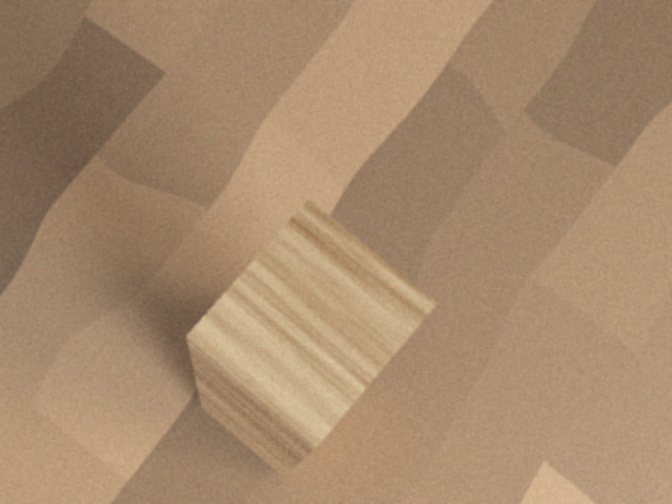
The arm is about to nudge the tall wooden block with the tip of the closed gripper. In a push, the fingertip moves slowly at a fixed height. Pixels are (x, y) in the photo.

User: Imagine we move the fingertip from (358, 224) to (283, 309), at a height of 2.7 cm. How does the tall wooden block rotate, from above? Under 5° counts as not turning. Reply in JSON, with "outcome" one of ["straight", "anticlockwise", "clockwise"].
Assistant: {"outcome": "anticlockwise"}
